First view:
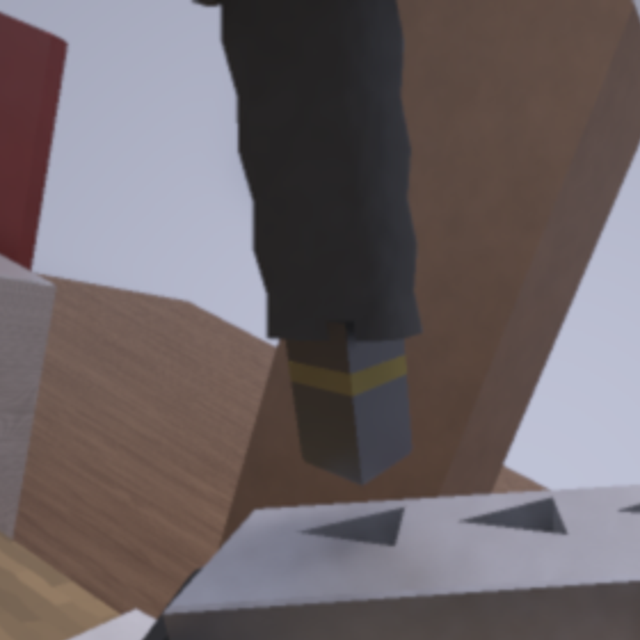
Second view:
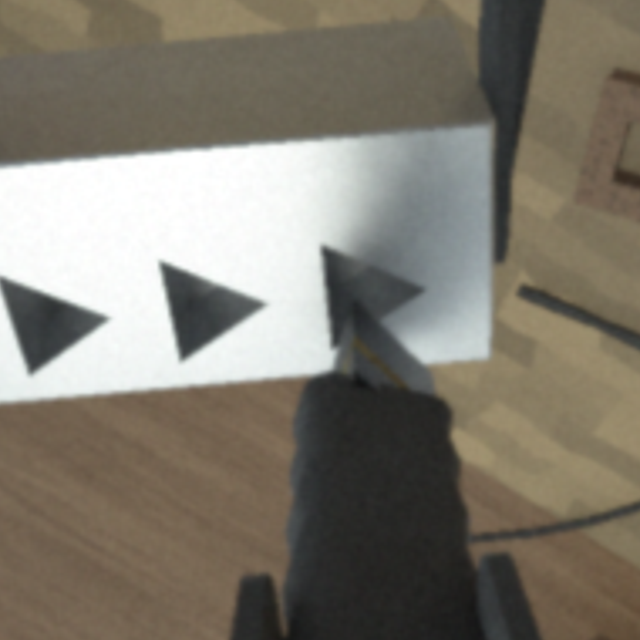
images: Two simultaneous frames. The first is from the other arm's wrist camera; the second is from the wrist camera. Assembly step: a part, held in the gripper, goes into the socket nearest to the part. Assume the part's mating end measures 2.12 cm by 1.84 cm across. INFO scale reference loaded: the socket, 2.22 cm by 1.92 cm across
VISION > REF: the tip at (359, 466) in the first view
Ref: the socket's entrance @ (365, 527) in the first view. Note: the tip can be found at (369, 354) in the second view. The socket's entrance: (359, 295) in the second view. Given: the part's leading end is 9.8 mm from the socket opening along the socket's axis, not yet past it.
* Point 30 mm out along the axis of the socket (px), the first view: (343, 359)
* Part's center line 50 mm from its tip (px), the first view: (327, 162)
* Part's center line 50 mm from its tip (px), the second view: (377, 519)
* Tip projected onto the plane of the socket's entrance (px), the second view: (366, 328)
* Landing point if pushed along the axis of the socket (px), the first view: (366, 515)

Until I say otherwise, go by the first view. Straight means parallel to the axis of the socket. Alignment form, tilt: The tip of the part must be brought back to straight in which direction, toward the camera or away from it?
The tip must be brought back 3° toward the camera.

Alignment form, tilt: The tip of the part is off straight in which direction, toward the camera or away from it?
The tip is off straight by 3° away from the camera.

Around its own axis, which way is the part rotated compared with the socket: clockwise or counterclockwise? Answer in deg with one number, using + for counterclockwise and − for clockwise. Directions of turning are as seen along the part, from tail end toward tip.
-20

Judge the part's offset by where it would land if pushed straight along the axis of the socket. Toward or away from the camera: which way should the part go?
Toward the camera

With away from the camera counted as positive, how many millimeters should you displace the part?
-7.0 mm

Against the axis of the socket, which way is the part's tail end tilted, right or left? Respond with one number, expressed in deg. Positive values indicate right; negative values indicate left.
1
